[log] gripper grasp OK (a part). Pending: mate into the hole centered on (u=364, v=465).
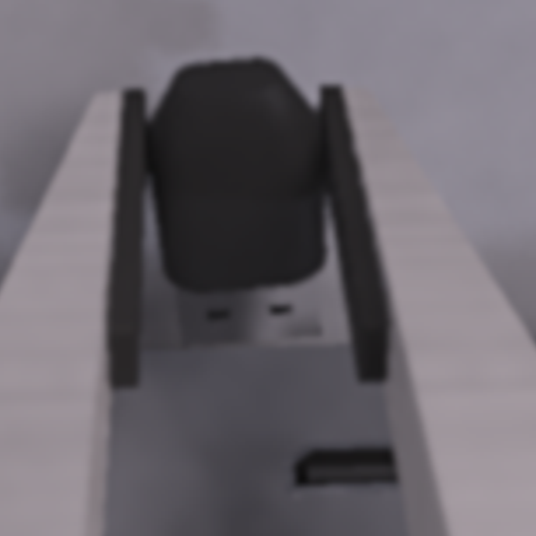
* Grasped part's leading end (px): [251, 326]
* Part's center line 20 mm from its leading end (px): [236, 174]
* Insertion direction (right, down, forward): [0.01, 0.89, 0.45]
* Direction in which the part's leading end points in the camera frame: [0.08, 0.85, 0.52]
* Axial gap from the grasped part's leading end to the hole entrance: 9.8 mm
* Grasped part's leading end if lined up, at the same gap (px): [368, 391]
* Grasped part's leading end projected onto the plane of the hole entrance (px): [250, 398]
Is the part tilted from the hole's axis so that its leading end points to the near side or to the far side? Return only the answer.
Far side
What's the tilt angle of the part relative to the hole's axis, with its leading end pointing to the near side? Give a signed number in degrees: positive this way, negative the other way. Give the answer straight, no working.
-5
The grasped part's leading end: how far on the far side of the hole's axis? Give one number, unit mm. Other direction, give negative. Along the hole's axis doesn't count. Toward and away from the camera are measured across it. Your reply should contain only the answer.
8.3
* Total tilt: 6 deg
